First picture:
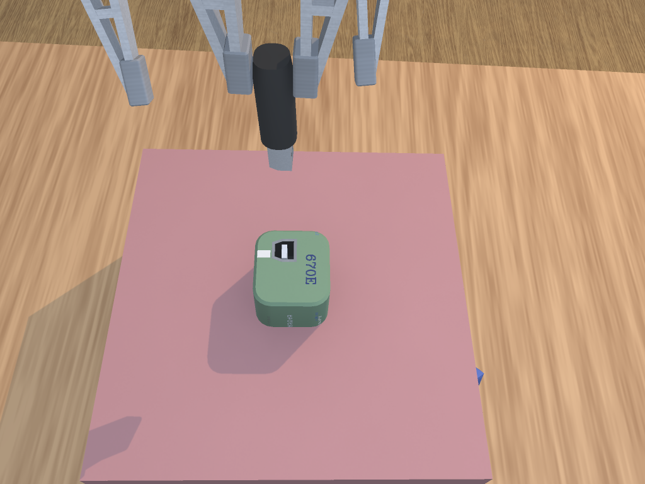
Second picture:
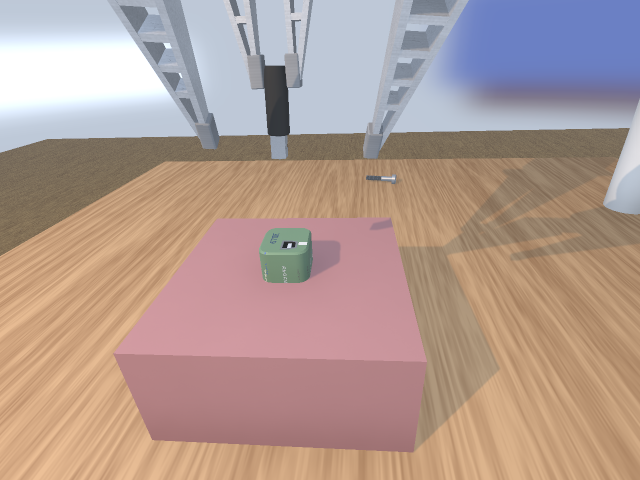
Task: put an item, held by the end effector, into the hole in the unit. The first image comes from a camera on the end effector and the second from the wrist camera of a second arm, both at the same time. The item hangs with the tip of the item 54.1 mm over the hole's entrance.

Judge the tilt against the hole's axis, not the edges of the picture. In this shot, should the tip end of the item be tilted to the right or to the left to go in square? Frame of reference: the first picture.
It should be tilted to the left.
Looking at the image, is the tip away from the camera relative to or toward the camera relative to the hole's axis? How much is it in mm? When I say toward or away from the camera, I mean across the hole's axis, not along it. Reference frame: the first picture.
away, 1.6 mm
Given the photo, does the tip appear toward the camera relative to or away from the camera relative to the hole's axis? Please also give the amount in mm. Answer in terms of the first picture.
away, 1.6 mm
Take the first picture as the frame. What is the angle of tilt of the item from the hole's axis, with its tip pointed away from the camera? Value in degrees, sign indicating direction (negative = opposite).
0
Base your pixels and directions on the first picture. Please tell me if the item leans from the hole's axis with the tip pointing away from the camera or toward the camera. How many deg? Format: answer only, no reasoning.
0°
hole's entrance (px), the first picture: [284, 250]
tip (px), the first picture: [281, 161]
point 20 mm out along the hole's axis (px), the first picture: [283, 222]
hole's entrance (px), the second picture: [289, 244]
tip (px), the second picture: [280, 157]
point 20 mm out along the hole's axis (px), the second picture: [286, 214]
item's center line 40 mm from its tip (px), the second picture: [275, 73]
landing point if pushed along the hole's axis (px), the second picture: [288, 246]
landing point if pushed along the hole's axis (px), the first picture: [284, 246]
